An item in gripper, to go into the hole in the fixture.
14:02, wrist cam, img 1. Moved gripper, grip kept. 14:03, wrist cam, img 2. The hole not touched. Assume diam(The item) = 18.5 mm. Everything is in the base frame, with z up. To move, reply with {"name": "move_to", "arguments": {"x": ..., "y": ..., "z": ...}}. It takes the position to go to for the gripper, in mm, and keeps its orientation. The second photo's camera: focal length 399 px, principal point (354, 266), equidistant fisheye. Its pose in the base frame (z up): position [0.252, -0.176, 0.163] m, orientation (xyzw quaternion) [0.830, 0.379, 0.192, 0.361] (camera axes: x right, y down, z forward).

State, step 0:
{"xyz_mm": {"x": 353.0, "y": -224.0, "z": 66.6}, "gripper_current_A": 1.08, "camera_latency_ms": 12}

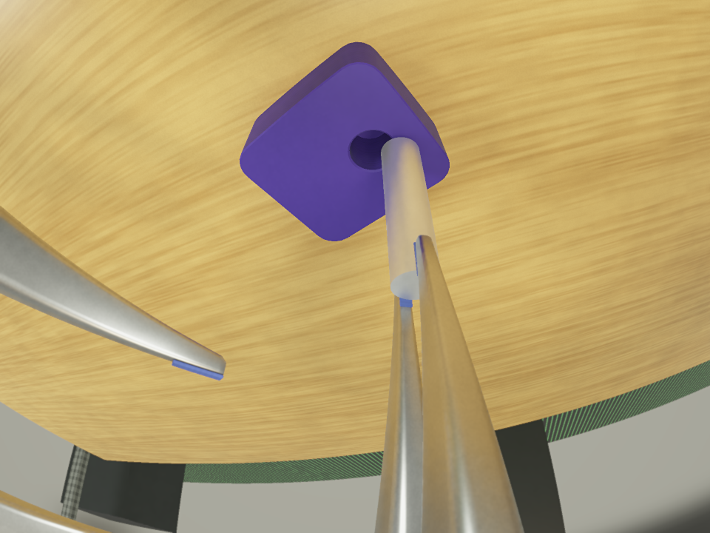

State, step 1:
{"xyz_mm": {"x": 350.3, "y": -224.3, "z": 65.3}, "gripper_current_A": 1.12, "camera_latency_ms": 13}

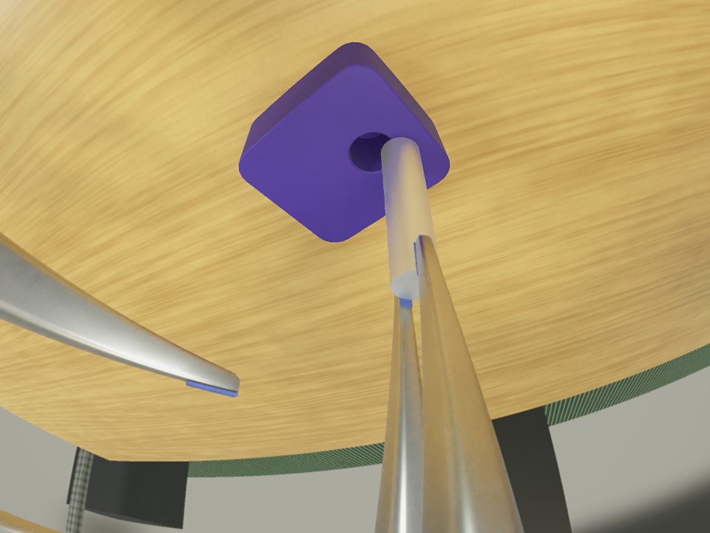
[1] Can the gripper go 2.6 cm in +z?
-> {"name": "move_to", "arguments": {"x": 350.3, "y": -224.3, "z": 91.3}}
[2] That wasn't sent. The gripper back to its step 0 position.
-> {"name": "move_to", "arguments": {"x": 353.0, "y": -224.0, "z": 66.6}}
